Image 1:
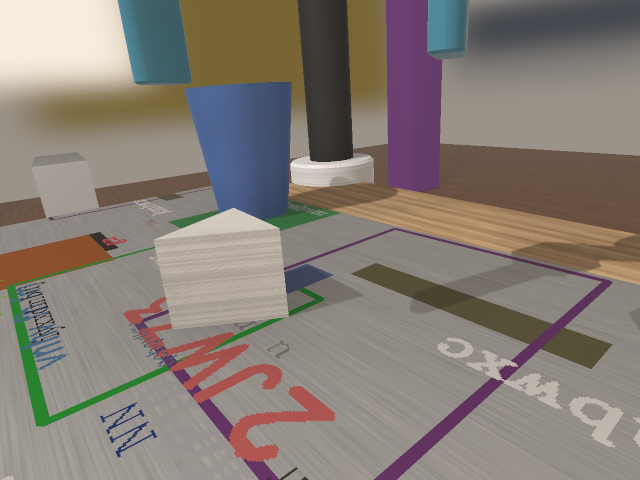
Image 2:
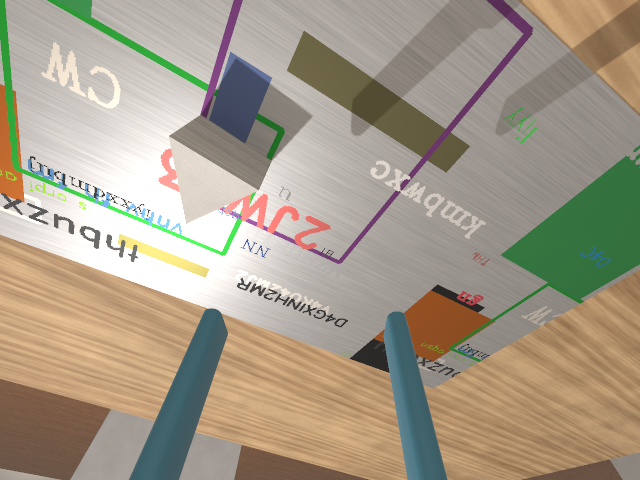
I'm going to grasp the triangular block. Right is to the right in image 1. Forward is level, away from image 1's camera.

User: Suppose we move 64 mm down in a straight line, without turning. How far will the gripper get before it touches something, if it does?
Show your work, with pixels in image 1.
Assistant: Path of the gripper's tip: (288, 71) to (309, 312)
Height above the table: 88 mm to 24 mm
Nothing is in the way.
Answer: All the way
